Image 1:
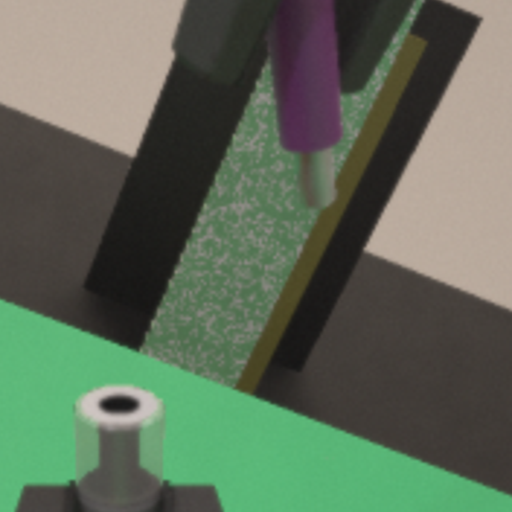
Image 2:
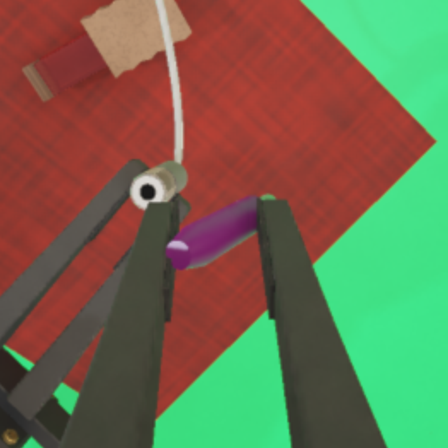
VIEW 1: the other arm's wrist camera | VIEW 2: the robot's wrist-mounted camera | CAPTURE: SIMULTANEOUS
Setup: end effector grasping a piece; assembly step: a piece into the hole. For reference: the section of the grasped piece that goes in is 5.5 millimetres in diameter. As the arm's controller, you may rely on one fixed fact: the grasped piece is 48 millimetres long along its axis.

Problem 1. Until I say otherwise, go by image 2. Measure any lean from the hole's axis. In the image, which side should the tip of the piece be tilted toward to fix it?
Left

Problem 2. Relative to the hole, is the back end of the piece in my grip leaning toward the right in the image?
No

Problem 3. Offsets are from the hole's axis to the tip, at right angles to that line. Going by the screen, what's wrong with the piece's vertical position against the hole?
It's high

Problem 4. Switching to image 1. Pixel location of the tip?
(317, 203)

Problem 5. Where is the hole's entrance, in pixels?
(119, 404)

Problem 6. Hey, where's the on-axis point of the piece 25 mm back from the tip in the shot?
(301, 44)

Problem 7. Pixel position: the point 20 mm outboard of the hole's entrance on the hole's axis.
(119, 265)

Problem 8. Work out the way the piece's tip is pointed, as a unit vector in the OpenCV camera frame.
[0.21, 0.77, 0.61]

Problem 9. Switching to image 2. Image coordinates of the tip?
(269, 203)

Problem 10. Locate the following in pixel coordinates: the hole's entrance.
(147, 192)

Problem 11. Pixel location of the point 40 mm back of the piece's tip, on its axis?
(197, 244)

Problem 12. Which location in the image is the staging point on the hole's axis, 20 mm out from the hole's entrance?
(126, 205)

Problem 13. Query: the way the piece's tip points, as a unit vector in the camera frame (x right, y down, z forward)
[0.46, -0.08, 0.89]

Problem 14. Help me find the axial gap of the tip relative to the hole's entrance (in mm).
19.5 mm

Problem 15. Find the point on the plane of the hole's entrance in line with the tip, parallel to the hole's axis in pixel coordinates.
(275, 190)

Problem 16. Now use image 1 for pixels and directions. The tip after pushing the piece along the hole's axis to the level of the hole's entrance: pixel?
(306, 320)

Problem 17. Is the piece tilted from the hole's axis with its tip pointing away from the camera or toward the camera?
away

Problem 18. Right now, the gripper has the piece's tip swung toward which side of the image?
Right

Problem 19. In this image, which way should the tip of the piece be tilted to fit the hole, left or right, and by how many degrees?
Left, 11 degrees
